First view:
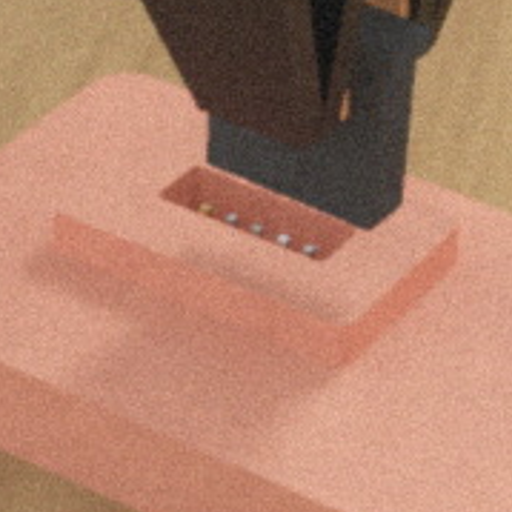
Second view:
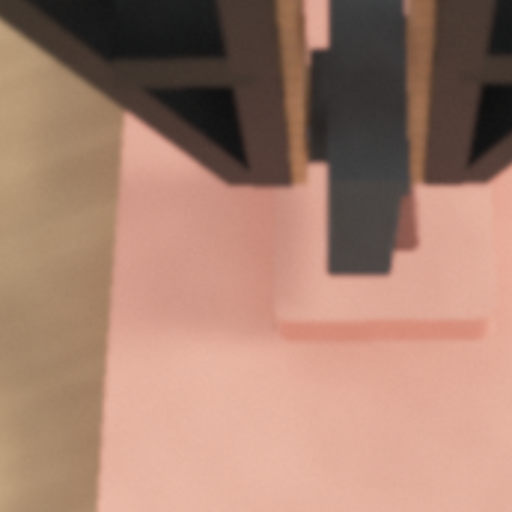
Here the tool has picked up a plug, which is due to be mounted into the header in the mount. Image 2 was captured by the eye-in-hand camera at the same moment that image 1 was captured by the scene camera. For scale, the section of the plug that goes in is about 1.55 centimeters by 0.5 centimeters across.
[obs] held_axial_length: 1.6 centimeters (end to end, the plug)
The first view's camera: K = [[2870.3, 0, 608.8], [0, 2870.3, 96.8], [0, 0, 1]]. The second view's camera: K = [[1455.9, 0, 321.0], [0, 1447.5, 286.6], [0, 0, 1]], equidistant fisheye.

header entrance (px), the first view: [257, 212]
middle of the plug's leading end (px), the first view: [303, 186]
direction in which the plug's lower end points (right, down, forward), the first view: [-0.12, 0.85, 0.51]
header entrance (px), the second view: [382, 167]
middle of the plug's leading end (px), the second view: [358, 189]
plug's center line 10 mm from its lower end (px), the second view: [363, 121]
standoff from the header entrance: 6.1 mm
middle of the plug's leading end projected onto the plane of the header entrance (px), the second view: [358, 226]
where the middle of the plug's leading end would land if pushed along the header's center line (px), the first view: [301, 249]
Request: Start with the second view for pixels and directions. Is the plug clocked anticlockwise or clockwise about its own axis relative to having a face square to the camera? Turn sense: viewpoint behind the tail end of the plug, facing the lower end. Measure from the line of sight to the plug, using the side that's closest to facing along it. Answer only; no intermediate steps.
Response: anticlockwise
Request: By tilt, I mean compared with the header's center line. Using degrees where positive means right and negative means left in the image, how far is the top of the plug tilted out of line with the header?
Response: 3°
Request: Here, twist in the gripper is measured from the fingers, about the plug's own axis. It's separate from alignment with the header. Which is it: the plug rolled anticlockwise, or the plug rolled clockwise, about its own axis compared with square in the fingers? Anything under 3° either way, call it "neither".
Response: neither
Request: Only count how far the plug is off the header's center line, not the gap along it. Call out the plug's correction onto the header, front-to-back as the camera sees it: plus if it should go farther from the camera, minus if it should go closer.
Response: +5.7 mm
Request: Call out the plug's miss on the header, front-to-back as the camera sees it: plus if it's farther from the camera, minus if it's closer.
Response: -5.7 mm
